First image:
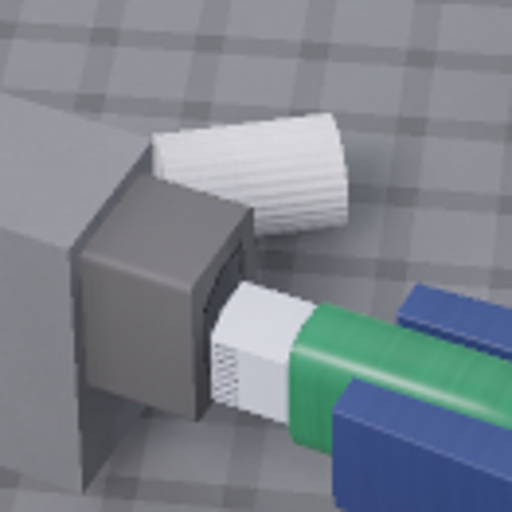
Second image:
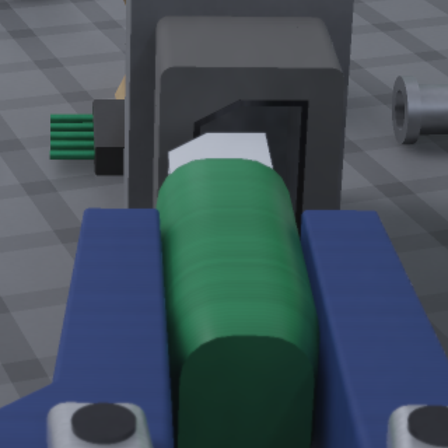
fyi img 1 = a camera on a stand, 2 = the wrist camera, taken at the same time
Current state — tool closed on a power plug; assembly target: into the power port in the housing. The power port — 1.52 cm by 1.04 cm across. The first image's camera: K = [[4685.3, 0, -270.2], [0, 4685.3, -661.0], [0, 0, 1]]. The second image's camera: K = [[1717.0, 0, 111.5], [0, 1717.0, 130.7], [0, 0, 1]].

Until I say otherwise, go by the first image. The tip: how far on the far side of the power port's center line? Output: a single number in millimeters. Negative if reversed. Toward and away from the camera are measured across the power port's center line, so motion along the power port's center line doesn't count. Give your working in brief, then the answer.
The first image: tip at (226, 345), power port at (224, 314)
The second image: tip at (214, 196), power port at (248, 173)
Let g be the gap along the axis, d the offset away from the first image's camera, and s the offset downward in the first image
s ≈ 3.8 mm
In the first image it looks 1.4 mm out along the axis: 0.94 g + 0.34 d = 1.4
In the second image it looks 1.8 mm out along the axis: 0.41 g + 0.76 d + 0.5 s = 1.8
Solving: g = 1.9 mm, d = -1.2 mm
Answer: -1.2

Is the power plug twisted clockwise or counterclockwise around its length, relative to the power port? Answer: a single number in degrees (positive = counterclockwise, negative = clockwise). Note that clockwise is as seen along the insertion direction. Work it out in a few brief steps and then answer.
Across its tip, its midline runs from (210, 368) to (243, 323)
Matched to the power port, that would run from (210, 368) to (243, 323)
So it's rolled about 0°
Answer: 0

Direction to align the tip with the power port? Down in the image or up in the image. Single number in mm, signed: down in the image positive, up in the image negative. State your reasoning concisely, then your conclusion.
Tip at (226, 345), power port at (224, 314)
Gap along the axis ≈ 2.0 mm
Pushed straight in, it lands at (213, 341)
Its miss has a component of 29.3 px down in the image
Scale that way ≈ 7.66 px/mm
Offset = 29.3 / 7.66 = 3.8 mm
Answer: -3.8
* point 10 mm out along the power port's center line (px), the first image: (293, 336)
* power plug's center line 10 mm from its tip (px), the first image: (296, 368)
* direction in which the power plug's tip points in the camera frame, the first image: [-0.85, -0.19, 0.48]
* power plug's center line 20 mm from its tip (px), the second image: (226, 285)
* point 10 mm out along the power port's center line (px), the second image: (255, 213)
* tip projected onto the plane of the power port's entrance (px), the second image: (213, 188)
